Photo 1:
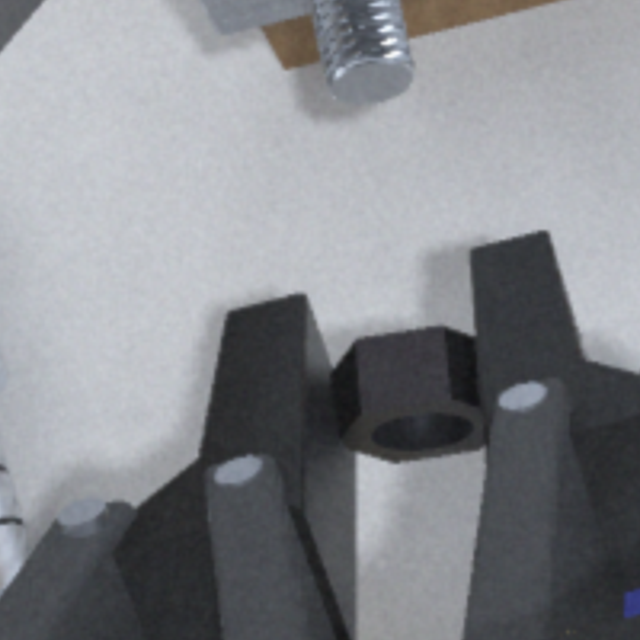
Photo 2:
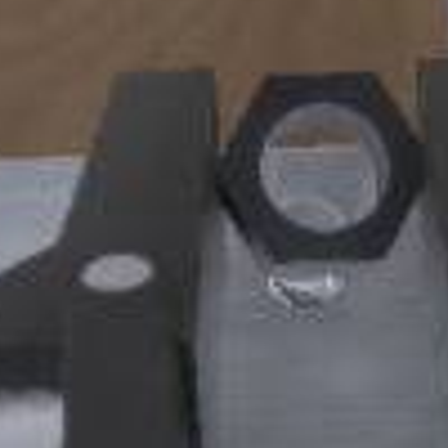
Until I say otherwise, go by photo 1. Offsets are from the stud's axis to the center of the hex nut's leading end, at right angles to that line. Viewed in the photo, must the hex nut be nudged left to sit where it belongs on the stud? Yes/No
No
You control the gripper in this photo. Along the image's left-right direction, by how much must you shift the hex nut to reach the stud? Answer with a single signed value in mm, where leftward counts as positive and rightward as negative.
-2 mm
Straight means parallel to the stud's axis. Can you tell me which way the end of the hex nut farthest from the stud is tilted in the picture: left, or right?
Left
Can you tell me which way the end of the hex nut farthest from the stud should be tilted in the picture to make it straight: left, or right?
Right
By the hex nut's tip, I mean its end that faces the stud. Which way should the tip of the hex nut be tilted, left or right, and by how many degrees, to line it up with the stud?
Left, 6 degrees
